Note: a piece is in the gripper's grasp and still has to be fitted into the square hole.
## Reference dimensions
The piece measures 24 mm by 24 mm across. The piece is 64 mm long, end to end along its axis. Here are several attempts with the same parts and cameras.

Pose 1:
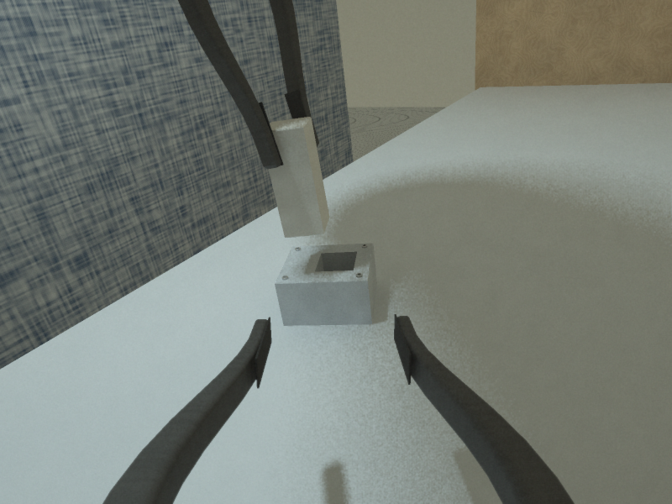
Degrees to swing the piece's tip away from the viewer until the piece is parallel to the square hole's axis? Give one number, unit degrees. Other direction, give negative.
0
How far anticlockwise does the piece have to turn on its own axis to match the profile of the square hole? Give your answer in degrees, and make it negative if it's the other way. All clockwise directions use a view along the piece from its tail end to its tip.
-1
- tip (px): (308, 228)
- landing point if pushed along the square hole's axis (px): (314, 267)
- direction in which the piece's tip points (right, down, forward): [0.16, 0.87, 0.46]
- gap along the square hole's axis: 27.8 mm

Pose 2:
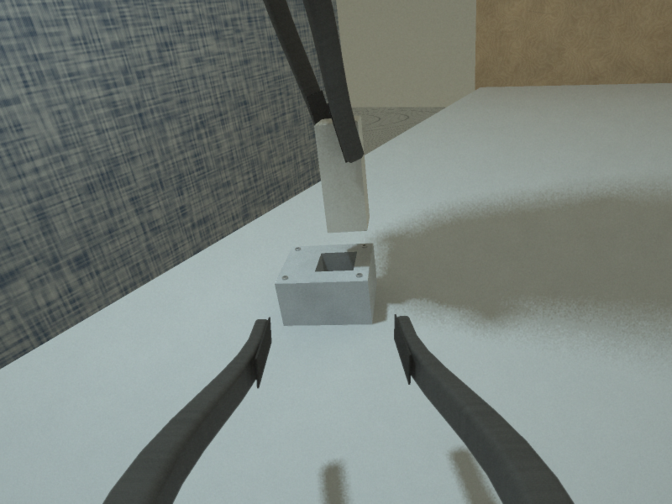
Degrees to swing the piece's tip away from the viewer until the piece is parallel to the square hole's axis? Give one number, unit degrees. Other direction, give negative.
5
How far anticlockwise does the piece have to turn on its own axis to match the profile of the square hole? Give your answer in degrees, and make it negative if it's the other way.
-1
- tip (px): (349, 225)
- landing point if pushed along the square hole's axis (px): (353, 260)
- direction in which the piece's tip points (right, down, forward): [0.11, 0.92, 0.38]
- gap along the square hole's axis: 25.0 mm

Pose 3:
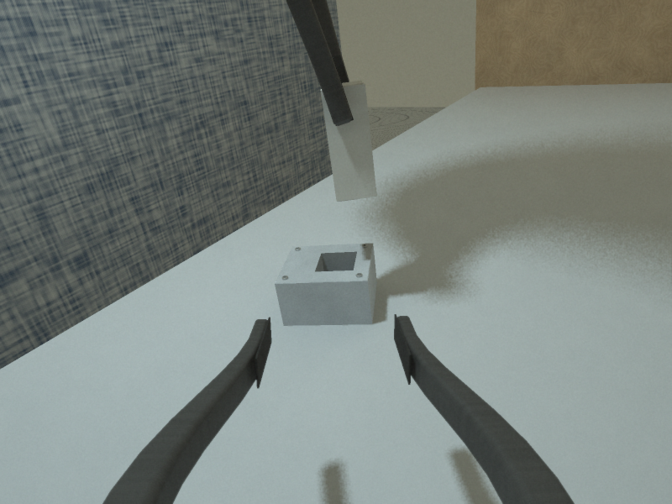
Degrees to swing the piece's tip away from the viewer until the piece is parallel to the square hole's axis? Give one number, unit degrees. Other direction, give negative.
4
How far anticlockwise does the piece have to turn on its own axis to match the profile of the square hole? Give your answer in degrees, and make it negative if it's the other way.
-9
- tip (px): (355, 193)
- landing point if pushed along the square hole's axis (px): (362, 255)
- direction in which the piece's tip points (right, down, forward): [0.13, 0.91, 0.40]
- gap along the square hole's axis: 43.0 mm

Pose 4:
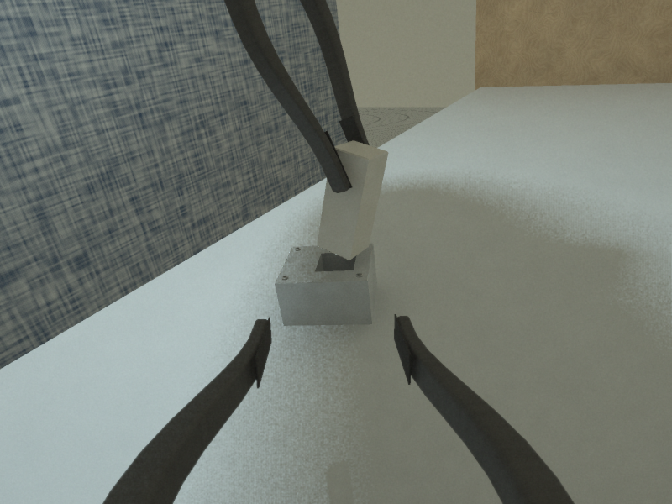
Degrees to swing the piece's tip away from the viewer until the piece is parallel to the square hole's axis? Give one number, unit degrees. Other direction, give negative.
-3
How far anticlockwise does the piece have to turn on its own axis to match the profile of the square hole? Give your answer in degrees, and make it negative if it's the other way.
24
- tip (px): (343, 247)
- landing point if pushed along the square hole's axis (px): (345, 262)
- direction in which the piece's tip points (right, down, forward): [-0.15, 0.86, 0.48]
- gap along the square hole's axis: 11.4 mm

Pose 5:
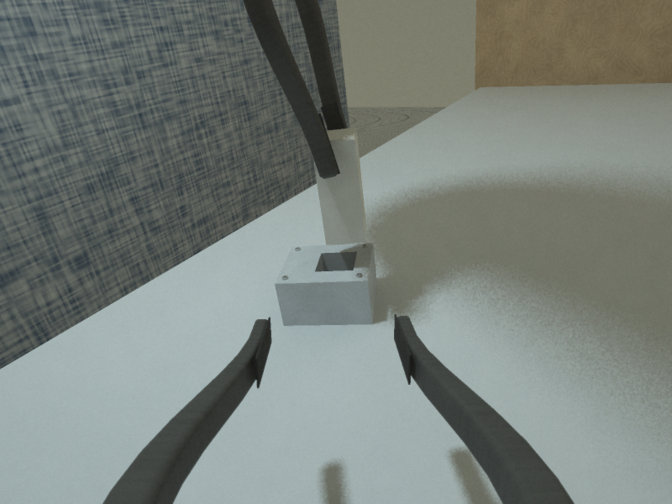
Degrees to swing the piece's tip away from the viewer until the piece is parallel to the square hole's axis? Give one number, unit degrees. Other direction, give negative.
-1
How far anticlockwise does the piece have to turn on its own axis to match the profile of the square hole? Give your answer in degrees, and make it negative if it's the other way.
-4
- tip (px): (346, 235)
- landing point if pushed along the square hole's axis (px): (350, 261)
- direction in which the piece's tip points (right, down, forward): [0.12, 0.87, 0.47]
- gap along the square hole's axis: 18.2 mm

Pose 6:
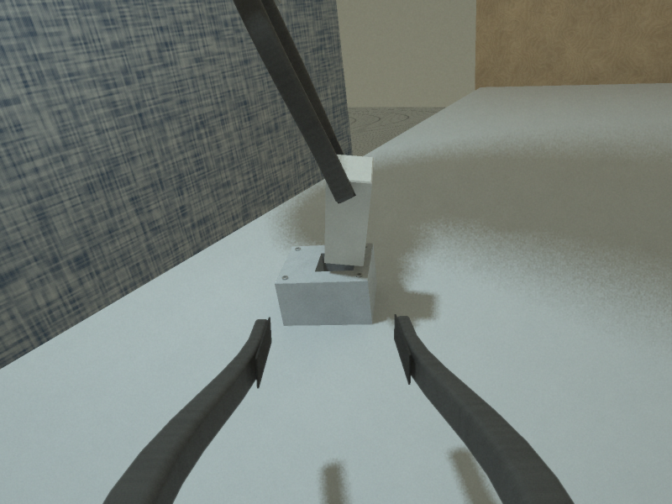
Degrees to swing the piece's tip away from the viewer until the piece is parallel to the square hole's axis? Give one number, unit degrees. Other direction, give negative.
-18
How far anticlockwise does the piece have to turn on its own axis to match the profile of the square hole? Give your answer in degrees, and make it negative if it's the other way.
-2
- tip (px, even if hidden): (345, 251)
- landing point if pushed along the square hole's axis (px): (346, 263)
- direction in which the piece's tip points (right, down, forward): [-0.04, 0.71, 0.71]
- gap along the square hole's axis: 8.6 mm

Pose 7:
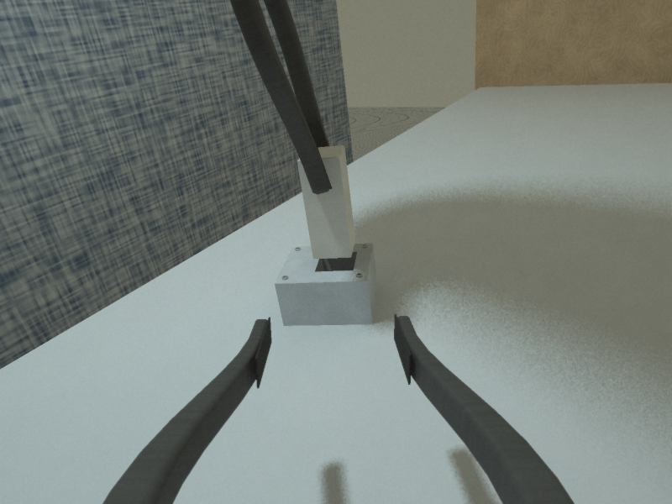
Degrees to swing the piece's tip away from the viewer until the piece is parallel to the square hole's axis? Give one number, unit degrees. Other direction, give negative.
0
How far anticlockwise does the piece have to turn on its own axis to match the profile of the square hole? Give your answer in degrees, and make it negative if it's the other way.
0
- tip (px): (334, 249)
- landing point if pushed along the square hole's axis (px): (336, 261)
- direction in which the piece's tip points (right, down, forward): [0.12, 0.88, 0.46]
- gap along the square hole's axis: 8.6 mm

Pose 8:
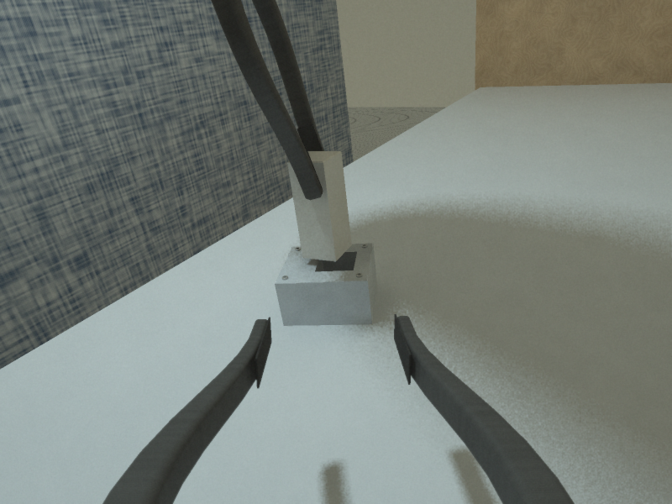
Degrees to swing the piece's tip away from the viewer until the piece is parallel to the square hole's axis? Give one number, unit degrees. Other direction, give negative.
2
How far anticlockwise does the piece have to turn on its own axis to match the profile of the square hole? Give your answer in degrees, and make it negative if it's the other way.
18
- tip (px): (327, 252)
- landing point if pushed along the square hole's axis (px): (328, 258)
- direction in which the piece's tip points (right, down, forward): [0.11, 0.90, 0.42]
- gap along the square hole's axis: 4.8 mm
